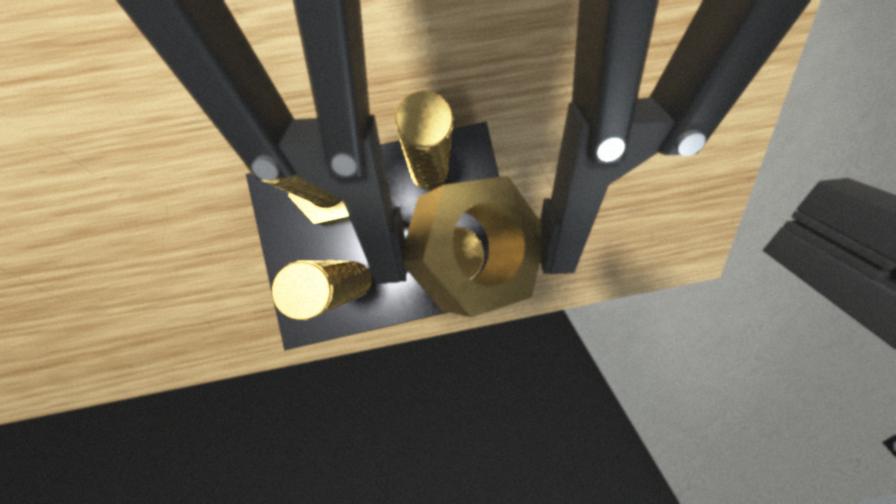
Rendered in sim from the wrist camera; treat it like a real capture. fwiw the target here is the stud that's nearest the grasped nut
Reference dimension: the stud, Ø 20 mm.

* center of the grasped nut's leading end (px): (458, 247)
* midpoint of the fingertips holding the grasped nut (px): (473, 264)
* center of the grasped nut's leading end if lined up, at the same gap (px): (458, 254)
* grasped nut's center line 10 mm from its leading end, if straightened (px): (460, 246)
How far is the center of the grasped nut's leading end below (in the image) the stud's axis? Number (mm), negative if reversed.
-2.0
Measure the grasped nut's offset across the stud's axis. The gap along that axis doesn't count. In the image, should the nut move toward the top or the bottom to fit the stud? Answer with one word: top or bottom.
bottom
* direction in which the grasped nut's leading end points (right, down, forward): [-0.44, 0.04, 0.90]
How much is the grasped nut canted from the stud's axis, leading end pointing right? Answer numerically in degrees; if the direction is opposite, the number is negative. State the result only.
-25
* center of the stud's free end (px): (455, 255)
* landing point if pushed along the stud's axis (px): (455, 249)
